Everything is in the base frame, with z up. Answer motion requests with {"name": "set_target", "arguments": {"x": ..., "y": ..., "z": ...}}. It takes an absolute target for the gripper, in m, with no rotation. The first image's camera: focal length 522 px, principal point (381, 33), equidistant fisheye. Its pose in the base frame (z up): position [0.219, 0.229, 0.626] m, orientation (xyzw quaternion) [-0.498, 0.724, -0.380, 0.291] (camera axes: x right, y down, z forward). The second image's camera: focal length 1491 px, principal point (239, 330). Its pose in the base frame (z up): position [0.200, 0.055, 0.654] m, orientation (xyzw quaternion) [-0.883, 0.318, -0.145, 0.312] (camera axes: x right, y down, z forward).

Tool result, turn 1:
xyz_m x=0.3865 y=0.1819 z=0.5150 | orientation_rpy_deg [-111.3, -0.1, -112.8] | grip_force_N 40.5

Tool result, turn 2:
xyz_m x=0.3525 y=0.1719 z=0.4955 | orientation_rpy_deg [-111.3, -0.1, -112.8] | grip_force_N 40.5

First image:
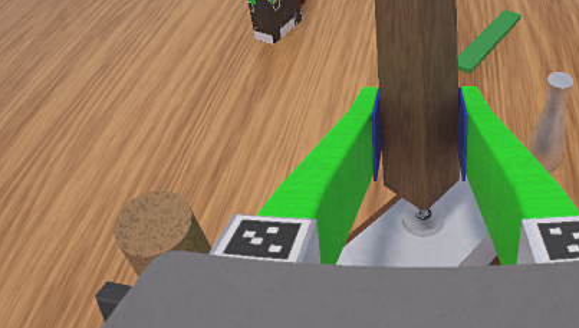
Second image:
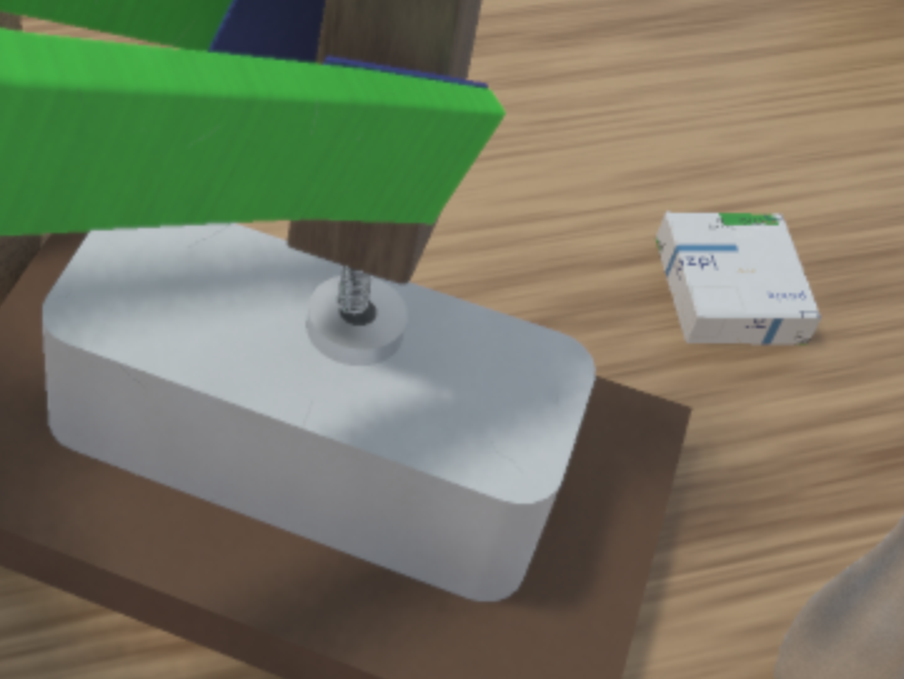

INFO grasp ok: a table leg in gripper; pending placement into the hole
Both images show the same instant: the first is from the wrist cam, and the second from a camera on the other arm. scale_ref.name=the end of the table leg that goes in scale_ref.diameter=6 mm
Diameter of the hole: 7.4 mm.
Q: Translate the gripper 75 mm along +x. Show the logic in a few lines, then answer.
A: Now at x=0.3525 y=0.1719 z=0.4955
Move by x=0.0750 y=0.0000 z=0.0000
x: 0.3525 + 0.0750 = 0.4275
y: 0.1719 + 0.0000 = 0.1719
z: 0.4955 + 0.0000 = 0.4955
So: {"name": "set_target", "arguments": {"x": 0.4275, "y": 0.1719, "z": 0.4955}}

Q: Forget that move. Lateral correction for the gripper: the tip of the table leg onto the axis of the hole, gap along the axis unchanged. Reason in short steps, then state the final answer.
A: Now at x=0.3525 y=0.1719 z=0.4955
Move by x=0.0009 y=-0.0010 z=0.0000
x: 0.3525 + 0.0009 = 0.3534
y: 0.1719 - 0.0010 = 0.1709
z: 0.4955 + 0.0000 = 0.4955
So: {"name": "set_target", "arguments": {"x": 0.3534, "y": 0.1709, "z": 0.4955}}
